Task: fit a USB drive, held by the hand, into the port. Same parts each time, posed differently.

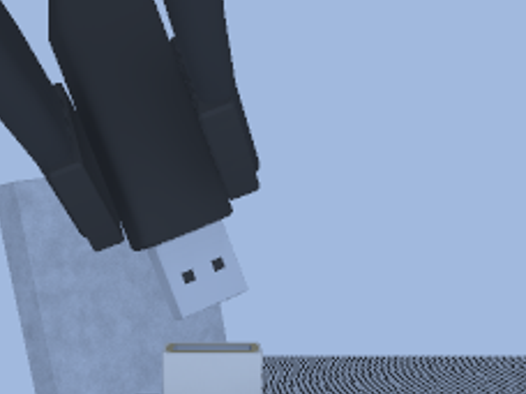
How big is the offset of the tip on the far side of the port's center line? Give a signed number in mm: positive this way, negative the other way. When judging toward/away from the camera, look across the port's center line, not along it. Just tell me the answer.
-3.4
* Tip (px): (211, 305)

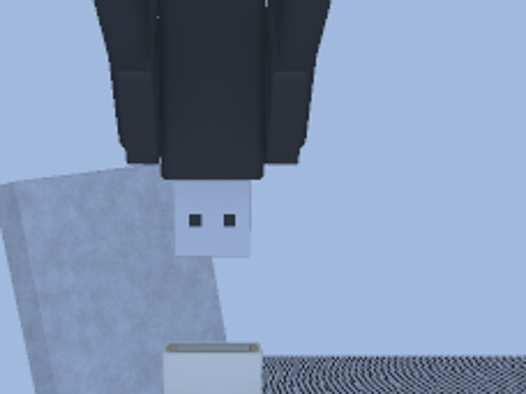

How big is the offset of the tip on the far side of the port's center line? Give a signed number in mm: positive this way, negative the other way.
0.0
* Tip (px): (212, 255)

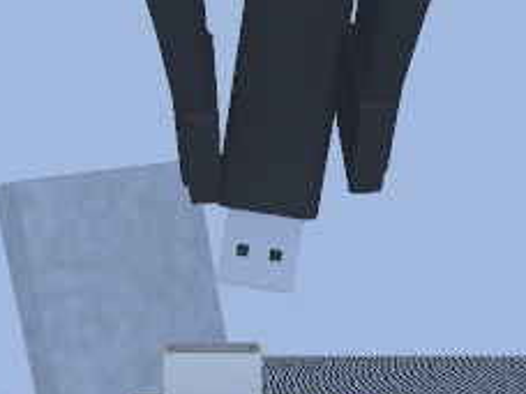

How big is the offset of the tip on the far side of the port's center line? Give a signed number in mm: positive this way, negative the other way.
0.5
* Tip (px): (254, 286)

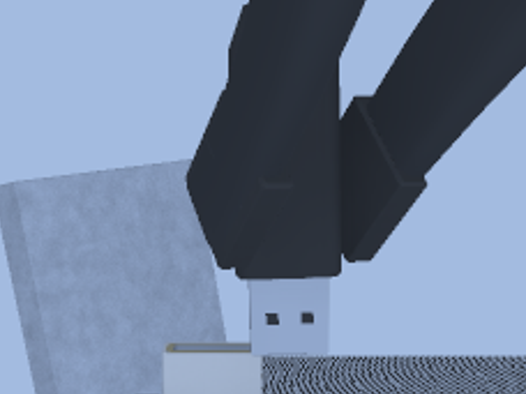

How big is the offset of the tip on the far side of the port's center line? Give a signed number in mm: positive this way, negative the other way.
-4.9
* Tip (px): (289, 352)

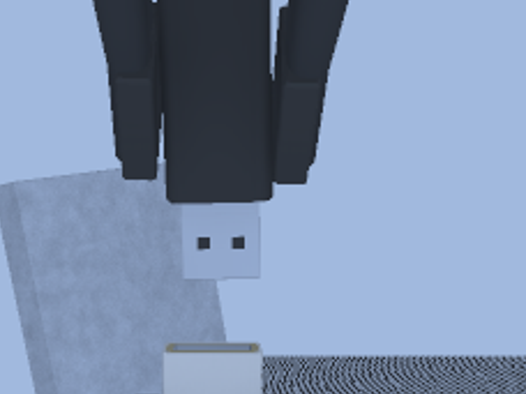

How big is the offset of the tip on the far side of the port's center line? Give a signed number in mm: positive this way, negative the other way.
-3.3
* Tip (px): (222, 276)

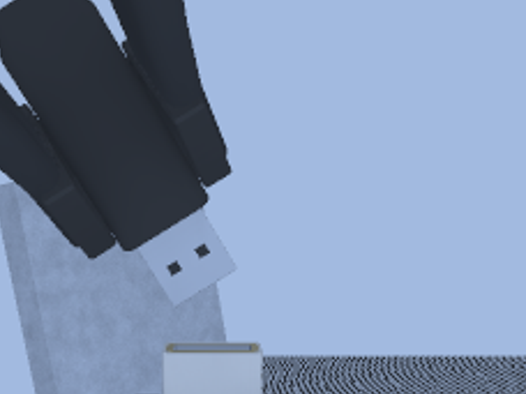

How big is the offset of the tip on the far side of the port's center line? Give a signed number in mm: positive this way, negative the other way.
3.7
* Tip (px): (204, 285)

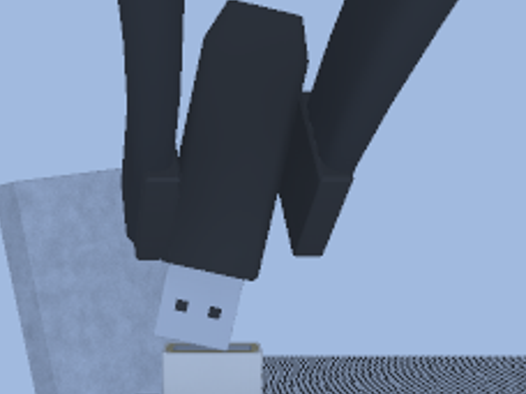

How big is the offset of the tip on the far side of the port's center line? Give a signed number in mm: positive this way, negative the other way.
-1.8
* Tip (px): (190, 341)
